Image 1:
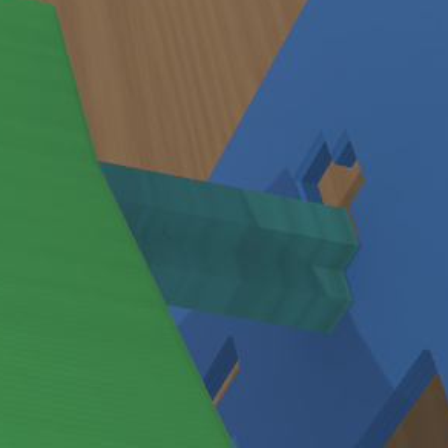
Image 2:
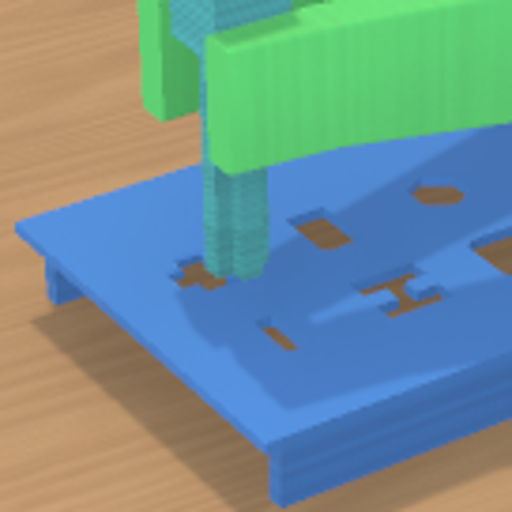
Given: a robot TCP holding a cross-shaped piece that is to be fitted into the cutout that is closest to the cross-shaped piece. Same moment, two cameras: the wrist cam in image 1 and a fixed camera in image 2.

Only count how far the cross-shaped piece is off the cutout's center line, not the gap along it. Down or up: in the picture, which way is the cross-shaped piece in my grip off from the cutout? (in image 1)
down
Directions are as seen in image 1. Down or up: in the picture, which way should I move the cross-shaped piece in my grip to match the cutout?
up
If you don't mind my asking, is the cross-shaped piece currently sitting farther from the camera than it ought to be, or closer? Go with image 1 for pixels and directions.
closer
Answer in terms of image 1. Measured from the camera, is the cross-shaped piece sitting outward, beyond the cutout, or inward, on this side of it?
Inward
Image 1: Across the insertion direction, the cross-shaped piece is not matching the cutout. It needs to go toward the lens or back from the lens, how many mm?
Back from the lens, 2.3 mm.
